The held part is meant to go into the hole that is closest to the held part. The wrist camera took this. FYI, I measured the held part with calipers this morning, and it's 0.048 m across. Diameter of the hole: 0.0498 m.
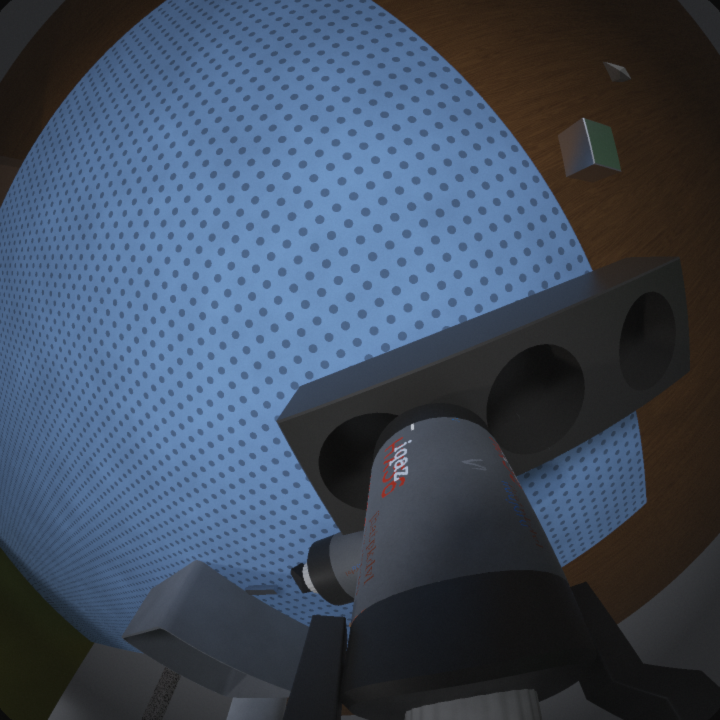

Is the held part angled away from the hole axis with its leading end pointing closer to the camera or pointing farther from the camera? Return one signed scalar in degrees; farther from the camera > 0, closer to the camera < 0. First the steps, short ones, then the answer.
Leading end at (434, 456)
50 mm back along its center line: (452, 554)
If it were straight, that would be at (465, 550)
The difference has a component of 1.3 px farther from the camera
At about 2.25 px/mm, that's 1.3 / 2.25 = 0.6 mm
Its tail end leans asin(0.6 / 50) = 1° that way, so its leading end points closer to the camera
Answer: -1
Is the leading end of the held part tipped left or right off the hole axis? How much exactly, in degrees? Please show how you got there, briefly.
Leading end at (434, 456)
50 mm back along its center line: (452, 554)
If it were straight, that would be at (465, 550)
The difference has a component of 13.1 px left
At about 3.78 px/mm, that's 13.1 / 3.78 = 3.5 mm
Its tail end leans asin(3.5 / 50) = 4° that way, so its leading end points right
Answer: right, 4°
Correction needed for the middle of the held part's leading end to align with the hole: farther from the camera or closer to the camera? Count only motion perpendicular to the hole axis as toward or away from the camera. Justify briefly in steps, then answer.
Leading end at (434, 456), hole at (378, 467)
Gap along the axis ≈ 4.9 mm
Pushed straight in, it lands at (432, 450)
Its miss has a component of 6.6 px closer to the camera
Scale that way ≈ 2.02 px/mm
Offset = 6.6 / 2.02 = 3.3 mm
Answer: farther
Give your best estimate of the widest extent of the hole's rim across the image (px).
119 px
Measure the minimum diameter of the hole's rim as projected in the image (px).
98 px
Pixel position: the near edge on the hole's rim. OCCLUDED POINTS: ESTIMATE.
(366, 414)
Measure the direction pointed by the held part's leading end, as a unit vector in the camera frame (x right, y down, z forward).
[0.10, -0.26, 0.96]
